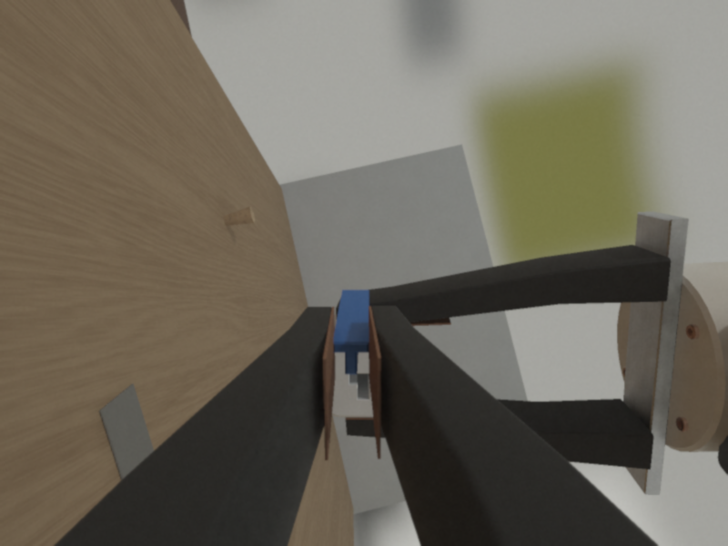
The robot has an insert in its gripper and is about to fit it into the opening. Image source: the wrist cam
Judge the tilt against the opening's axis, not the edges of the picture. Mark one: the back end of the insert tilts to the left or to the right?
left
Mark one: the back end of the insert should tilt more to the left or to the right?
right
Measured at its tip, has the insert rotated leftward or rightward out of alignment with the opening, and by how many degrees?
Rightward, 2°
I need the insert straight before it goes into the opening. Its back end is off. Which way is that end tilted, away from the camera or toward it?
Away from the camera.
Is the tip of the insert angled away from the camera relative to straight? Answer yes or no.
no
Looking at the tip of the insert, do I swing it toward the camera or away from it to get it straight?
Away
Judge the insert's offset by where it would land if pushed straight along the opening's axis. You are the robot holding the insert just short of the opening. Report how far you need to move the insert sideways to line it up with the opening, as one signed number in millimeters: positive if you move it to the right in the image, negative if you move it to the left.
+1.2 mm
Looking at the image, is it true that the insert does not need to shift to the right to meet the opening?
No
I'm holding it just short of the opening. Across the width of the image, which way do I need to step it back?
To the right.
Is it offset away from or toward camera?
Toward
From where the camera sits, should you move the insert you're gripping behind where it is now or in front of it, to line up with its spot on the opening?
Behind
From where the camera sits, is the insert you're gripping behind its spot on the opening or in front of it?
In front
